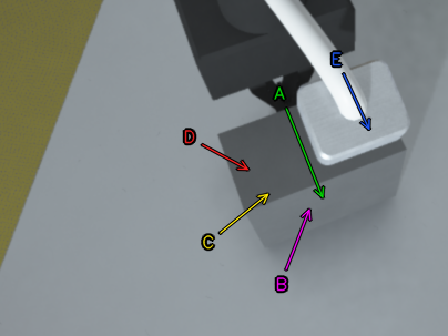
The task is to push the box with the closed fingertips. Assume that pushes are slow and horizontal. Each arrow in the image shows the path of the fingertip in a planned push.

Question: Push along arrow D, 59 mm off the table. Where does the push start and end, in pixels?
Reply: From (202, 144) to (247, 169)

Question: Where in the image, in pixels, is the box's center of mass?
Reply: (315, 168)

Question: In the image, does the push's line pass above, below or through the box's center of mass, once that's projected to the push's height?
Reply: Below it

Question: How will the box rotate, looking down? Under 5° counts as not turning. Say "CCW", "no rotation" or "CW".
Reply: CCW
